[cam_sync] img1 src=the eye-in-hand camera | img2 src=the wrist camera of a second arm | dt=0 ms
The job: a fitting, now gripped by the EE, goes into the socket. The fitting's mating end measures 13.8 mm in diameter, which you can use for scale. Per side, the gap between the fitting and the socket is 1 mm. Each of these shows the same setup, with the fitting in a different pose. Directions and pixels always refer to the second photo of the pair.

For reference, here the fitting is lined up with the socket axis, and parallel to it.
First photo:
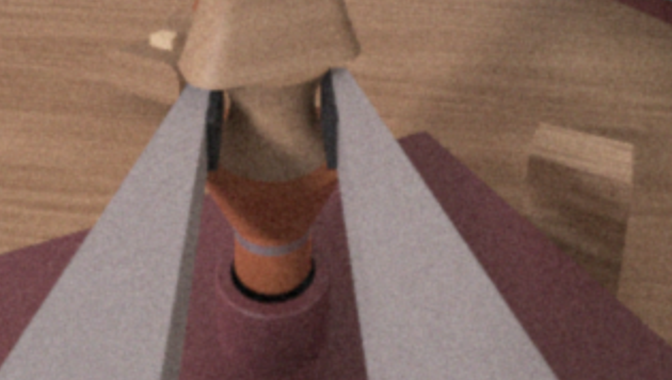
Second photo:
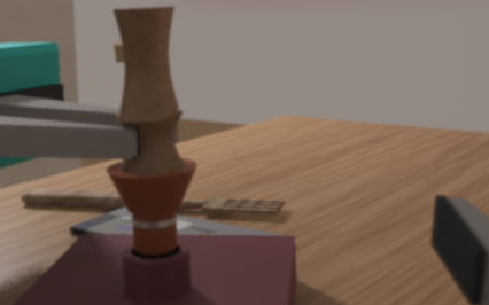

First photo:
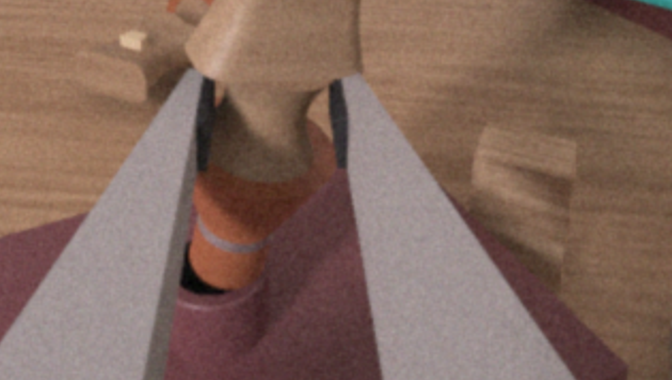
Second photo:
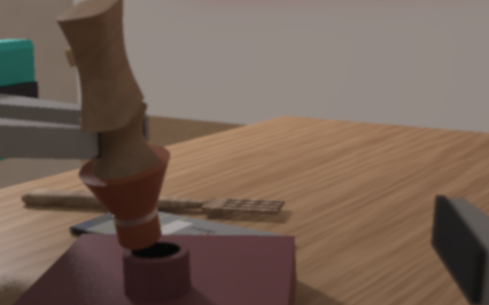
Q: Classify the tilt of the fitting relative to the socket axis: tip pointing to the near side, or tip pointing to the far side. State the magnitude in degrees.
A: 10° to the far side
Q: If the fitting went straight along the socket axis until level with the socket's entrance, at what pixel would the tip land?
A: [141, 251]
